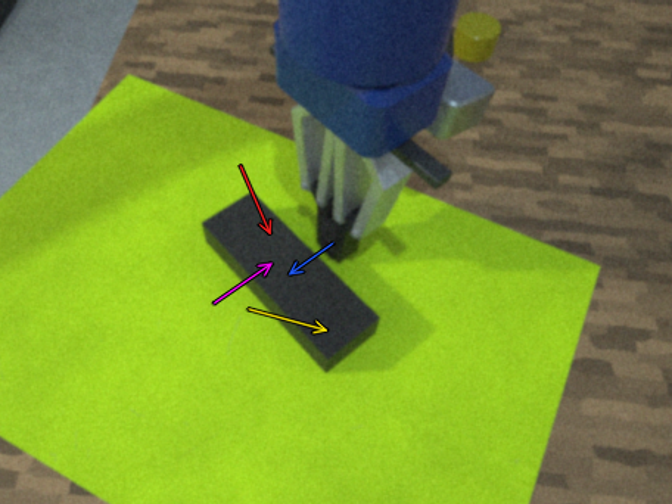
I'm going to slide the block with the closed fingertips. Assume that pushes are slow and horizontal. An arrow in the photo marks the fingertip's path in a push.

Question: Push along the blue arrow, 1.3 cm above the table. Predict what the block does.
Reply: It slides along with almost no turn.

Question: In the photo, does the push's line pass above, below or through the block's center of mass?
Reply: Through it

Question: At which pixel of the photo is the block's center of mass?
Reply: [286, 277]

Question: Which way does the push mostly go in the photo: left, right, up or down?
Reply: left
